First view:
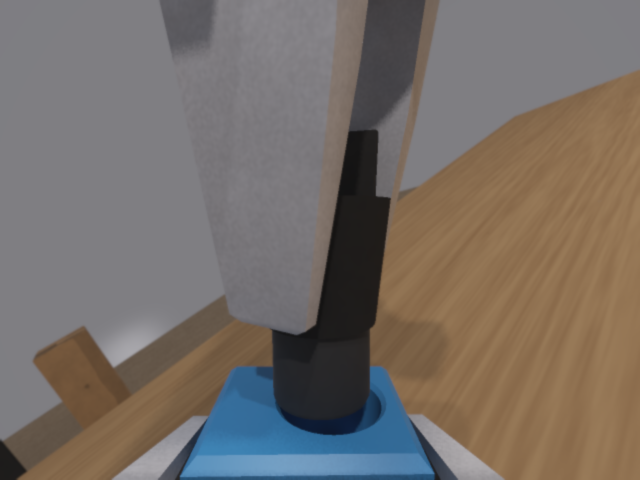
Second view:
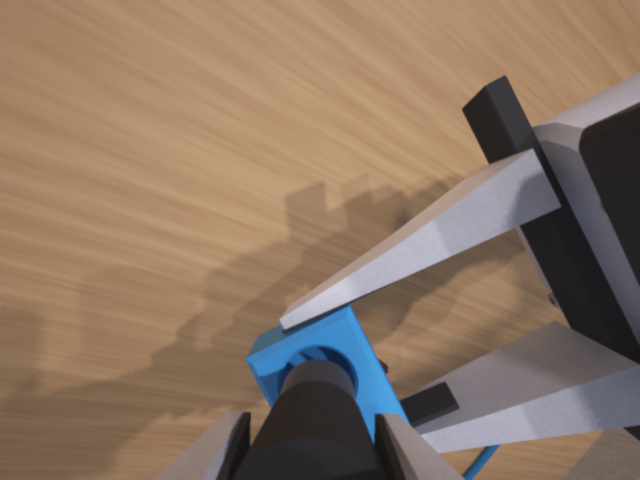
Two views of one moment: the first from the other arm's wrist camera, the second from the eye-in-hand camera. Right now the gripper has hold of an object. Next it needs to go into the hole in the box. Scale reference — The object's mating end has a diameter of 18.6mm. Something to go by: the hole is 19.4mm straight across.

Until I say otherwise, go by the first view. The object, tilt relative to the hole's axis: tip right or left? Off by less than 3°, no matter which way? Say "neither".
neither

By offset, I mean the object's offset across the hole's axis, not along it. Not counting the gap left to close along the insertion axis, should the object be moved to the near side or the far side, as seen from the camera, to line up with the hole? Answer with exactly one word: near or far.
near

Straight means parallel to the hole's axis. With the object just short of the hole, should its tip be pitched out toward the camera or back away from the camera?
Back away from the camera

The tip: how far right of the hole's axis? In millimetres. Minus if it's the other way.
-1.7

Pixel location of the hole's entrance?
(330, 397)

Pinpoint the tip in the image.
(321, 392)

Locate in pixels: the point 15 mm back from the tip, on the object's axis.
(320, 317)

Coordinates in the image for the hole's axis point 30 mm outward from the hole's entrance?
(332, 243)

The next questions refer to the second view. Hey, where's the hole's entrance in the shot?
(317, 384)

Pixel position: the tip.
(318, 392)

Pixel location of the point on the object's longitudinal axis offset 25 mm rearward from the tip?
(313, 462)

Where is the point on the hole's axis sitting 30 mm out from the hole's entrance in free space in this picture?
(316, 464)

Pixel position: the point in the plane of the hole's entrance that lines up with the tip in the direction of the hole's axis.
(318, 391)

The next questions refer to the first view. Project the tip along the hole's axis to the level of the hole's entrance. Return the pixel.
(321, 395)

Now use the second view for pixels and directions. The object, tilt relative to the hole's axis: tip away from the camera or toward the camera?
toward

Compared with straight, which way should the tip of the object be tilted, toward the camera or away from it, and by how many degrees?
Away from the camera, 2°
